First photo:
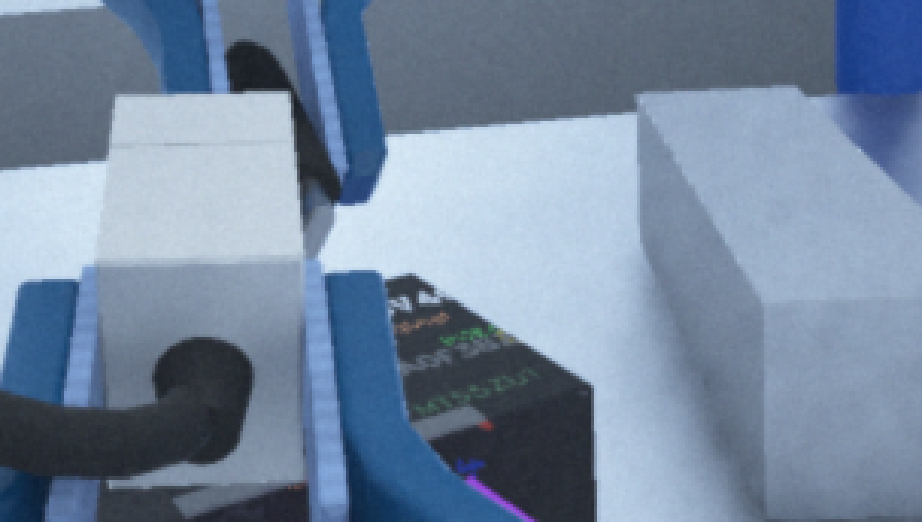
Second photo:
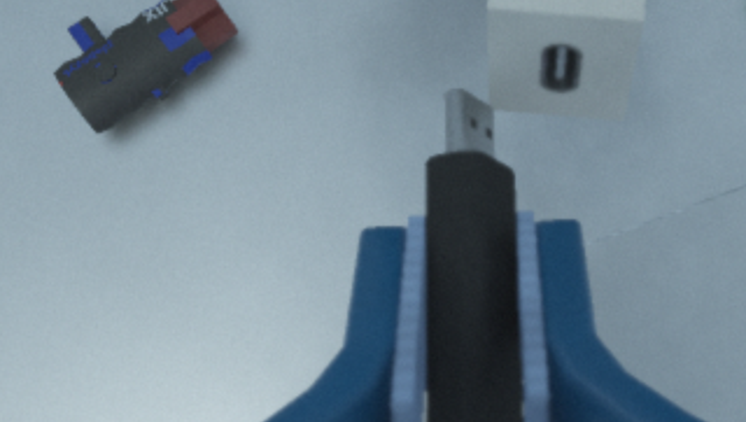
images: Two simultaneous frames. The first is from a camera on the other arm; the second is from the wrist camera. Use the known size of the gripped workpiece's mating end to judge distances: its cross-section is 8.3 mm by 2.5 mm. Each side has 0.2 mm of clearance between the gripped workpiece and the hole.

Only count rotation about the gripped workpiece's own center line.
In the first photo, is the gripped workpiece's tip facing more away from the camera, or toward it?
toward

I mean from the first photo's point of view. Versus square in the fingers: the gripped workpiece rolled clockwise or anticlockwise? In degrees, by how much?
24.8° clockwise

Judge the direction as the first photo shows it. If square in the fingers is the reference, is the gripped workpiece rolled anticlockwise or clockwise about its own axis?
clockwise
